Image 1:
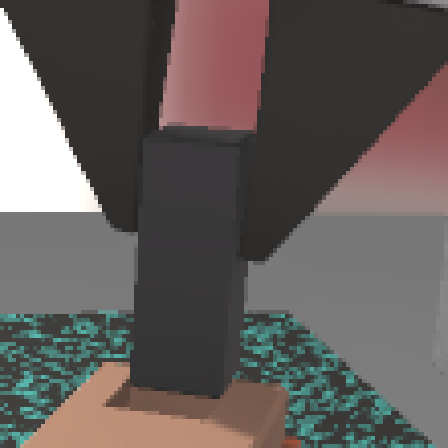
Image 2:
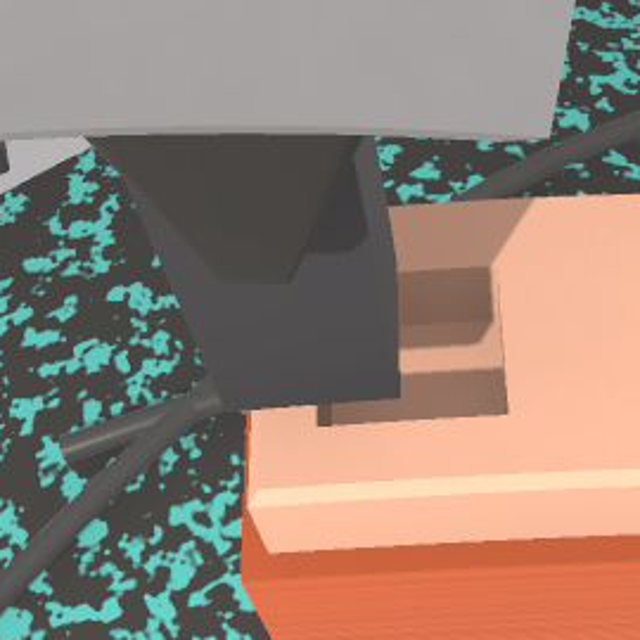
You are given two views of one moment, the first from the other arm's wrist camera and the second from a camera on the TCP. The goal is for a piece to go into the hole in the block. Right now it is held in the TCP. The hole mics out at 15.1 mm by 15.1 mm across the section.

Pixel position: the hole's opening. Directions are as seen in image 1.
(166, 397)

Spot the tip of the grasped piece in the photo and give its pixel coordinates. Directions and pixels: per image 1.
(185, 380)

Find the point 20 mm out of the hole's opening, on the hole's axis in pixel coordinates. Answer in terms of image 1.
(175, 264)

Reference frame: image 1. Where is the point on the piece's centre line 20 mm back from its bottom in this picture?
(194, 251)

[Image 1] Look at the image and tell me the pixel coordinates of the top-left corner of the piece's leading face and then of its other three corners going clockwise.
(155, 362), (235, 373), (218, 399), (133, 387)

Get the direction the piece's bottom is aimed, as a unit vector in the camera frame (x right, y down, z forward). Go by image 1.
[-0.02, 0.97, 0.23]

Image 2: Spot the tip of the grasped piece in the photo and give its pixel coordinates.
(314, 338)

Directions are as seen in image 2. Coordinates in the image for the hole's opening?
(409, 342)

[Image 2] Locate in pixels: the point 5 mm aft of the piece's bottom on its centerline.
(304, 301)

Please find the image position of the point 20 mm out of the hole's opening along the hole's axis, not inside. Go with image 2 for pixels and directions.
(382, 175)

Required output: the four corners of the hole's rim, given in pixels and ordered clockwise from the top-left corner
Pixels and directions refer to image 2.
(319, 278), (496, 265), (508, 414), (316, 427)

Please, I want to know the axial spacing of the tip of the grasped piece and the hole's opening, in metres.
0.000

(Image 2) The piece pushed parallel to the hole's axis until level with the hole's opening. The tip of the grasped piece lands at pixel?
(315, 340)

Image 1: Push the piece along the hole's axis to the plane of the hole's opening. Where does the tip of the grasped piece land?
(185, 382)

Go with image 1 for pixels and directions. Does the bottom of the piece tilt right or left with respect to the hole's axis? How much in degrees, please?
0°

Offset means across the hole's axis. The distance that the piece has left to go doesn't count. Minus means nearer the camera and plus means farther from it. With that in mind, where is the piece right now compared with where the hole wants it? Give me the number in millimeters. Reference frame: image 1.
+7 mm

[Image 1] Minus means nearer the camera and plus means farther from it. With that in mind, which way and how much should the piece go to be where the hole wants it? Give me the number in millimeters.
-7 mm

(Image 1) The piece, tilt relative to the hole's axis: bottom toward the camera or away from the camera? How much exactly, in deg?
0°

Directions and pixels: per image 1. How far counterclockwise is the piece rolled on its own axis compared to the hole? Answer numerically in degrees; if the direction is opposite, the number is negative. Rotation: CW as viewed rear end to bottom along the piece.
0

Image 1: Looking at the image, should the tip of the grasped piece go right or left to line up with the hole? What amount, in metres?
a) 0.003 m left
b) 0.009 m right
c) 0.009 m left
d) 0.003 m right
a

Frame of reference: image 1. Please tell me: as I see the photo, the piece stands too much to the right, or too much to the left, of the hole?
Too much to the right

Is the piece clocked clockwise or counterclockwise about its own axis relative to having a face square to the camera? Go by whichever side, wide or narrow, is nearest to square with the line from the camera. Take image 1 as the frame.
Clockwise
